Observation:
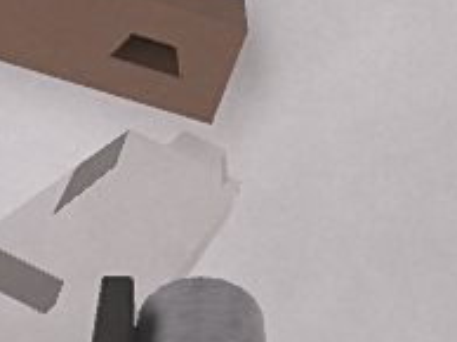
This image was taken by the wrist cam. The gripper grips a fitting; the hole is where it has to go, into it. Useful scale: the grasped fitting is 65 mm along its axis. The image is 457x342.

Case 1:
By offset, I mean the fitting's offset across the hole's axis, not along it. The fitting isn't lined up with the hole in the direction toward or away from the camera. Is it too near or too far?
Too far
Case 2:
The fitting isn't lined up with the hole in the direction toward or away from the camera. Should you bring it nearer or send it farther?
Nearer
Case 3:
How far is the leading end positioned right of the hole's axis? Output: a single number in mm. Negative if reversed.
7.5
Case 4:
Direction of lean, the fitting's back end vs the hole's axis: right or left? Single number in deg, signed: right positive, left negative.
-16.0
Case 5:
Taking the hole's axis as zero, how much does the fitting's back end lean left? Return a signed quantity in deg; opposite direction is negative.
16.0
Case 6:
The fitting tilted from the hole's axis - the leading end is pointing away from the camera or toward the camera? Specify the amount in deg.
away, 13.1°
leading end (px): x=200, y=152
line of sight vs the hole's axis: 24.0°
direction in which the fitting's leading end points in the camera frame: [0.26, -0.27, 0.93]
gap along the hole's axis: 23.9 mm
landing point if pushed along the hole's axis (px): x=201, y=69
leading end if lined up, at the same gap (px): x=138, y=135
